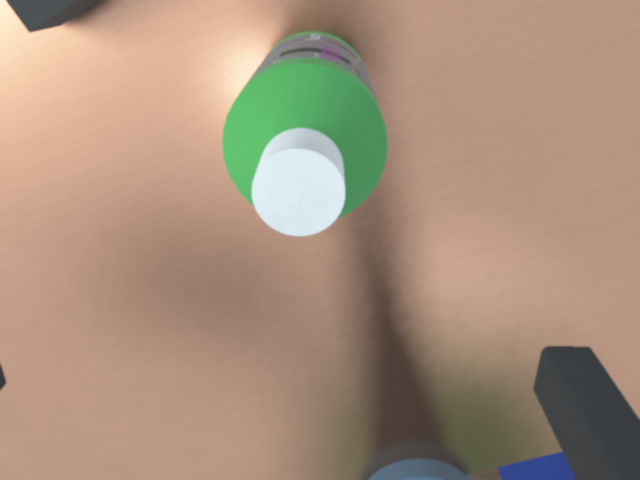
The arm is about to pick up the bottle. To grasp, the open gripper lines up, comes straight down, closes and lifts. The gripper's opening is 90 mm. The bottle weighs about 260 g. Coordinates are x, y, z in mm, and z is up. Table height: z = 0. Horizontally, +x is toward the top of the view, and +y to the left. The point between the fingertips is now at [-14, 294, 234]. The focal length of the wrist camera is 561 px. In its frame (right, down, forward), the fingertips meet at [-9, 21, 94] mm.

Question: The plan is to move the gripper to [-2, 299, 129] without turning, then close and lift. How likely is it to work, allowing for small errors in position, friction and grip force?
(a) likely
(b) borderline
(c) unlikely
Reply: b
